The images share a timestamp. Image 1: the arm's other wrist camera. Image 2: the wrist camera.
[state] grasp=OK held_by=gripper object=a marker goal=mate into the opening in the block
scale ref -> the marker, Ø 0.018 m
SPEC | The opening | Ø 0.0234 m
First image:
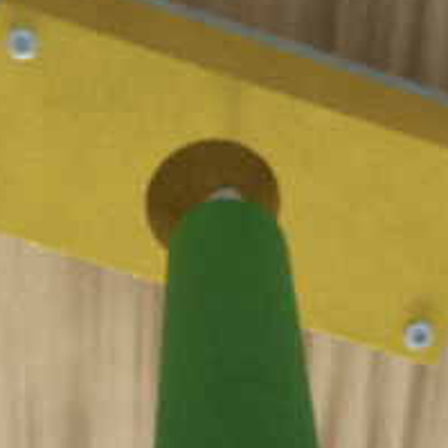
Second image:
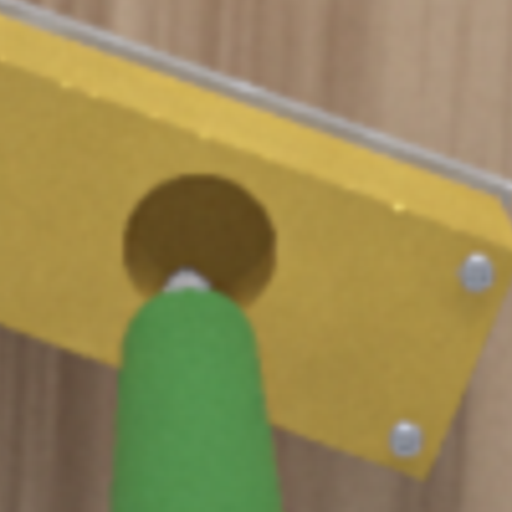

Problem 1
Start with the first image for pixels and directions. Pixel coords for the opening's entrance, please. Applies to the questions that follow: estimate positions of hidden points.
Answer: (213, 203)
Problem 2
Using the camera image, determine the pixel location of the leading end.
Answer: (224, 188)
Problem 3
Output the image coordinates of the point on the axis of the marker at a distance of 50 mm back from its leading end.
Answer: (229, 295)
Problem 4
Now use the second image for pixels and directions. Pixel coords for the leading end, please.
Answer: (186, 273)
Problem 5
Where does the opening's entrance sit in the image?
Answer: (199, 249)
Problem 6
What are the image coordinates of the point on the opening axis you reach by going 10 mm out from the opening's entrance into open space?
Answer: (195, 266)
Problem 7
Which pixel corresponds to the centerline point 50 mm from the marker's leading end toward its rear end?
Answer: (191, 399)
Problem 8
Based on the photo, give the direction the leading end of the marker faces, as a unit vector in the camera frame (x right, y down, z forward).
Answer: [0.02, -0.27, 0.96]
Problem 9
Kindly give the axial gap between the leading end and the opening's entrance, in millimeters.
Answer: 1.8 mm
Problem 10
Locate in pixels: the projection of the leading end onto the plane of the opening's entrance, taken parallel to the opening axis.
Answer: (186, 270)
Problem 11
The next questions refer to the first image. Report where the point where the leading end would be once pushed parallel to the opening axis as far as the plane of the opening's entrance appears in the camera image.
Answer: (224, 184)
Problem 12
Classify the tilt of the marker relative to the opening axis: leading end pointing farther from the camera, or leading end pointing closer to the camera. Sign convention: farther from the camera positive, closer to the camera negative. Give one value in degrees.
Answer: 3
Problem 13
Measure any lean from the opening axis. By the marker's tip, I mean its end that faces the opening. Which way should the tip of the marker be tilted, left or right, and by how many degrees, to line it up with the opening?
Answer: Left, 3 degrees
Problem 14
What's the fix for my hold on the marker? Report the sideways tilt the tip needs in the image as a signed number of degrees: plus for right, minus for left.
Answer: -3°
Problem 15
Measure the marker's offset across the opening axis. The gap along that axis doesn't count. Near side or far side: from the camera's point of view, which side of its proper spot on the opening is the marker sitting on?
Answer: Near side
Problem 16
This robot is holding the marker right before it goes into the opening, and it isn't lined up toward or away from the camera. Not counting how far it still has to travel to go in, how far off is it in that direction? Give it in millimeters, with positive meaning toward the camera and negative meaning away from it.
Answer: +2.9 mm
